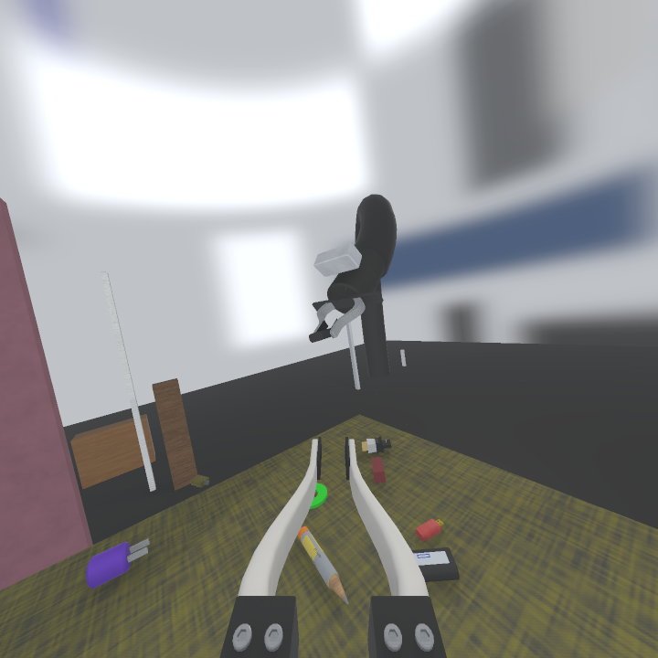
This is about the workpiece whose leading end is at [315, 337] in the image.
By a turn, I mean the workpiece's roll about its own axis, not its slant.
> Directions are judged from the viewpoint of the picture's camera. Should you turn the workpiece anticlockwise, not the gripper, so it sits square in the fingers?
no
